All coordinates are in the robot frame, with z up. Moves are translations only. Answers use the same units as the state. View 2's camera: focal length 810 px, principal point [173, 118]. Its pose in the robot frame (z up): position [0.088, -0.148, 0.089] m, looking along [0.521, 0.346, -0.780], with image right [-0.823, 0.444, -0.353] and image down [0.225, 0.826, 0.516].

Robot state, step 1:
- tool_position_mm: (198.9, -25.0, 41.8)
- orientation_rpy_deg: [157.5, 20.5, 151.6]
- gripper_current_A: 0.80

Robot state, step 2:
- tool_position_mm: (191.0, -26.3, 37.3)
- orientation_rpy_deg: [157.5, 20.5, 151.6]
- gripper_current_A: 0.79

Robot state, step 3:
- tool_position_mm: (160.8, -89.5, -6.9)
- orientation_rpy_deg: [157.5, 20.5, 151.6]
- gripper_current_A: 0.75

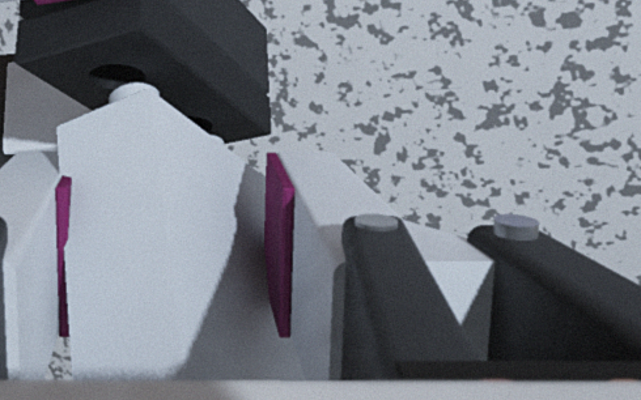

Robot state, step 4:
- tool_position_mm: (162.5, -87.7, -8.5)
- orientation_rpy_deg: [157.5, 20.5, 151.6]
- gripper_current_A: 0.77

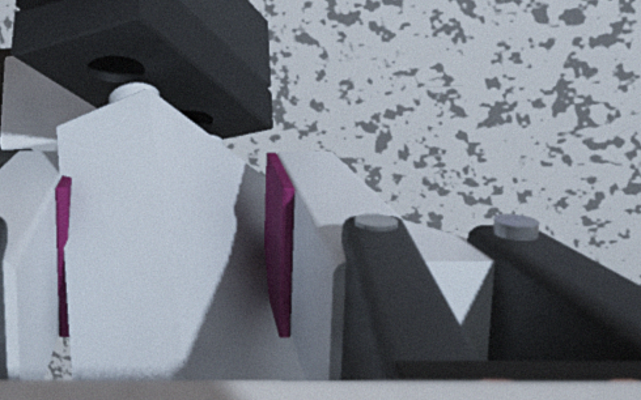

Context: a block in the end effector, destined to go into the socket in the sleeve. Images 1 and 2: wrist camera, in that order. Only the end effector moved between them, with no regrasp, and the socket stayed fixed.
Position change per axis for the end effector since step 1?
(-36.4, -62.7, -50.3)
